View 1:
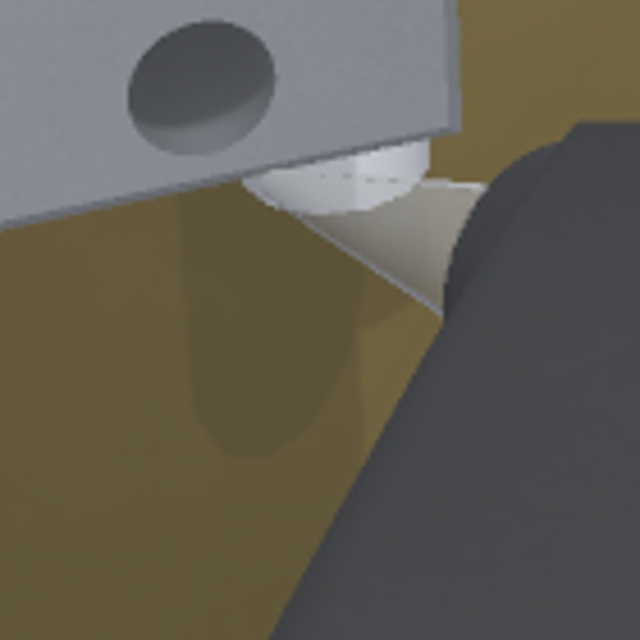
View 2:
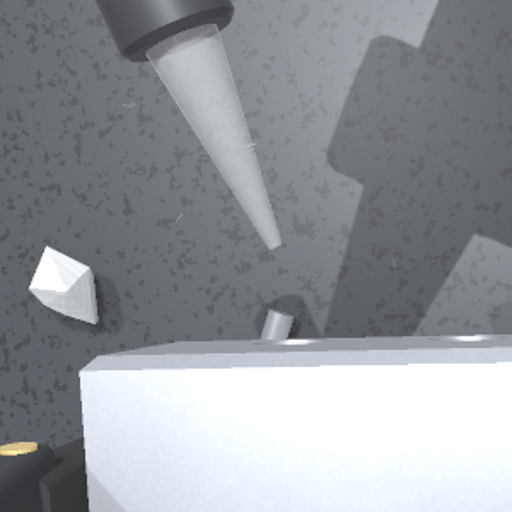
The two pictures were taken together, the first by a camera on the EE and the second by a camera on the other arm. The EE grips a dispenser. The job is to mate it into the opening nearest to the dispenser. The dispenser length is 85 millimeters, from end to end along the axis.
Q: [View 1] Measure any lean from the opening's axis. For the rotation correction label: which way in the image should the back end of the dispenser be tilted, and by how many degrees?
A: Left, 22.6°
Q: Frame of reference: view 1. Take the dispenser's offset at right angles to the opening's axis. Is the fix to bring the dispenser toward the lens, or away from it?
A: Toward the lens, 2.3 mm.
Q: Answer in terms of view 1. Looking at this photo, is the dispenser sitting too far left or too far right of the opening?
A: It's sitting too far right.
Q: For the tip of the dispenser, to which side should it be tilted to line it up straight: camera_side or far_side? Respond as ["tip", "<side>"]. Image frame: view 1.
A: ["tip", "camera_side"]
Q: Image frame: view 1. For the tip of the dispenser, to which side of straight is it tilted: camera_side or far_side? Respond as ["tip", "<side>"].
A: ["tip", "far_side"]
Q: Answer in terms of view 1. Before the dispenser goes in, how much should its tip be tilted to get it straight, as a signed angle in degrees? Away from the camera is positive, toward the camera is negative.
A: -4.4°
